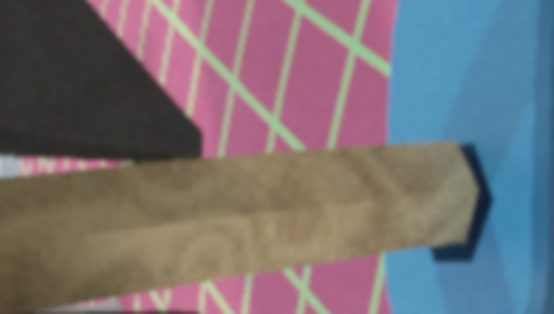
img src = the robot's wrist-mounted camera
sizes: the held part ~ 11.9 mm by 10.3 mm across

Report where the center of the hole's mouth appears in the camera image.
[452, 203]
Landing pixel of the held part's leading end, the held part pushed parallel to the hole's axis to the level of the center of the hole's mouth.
[449, 192]
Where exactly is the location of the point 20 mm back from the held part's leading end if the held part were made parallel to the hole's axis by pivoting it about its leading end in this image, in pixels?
[273, 182]
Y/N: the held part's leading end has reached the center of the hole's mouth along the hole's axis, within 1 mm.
yes
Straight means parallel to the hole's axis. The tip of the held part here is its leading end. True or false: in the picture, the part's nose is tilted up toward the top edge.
True
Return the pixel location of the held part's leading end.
[443, 192]
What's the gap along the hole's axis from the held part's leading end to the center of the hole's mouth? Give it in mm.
0.9 mm
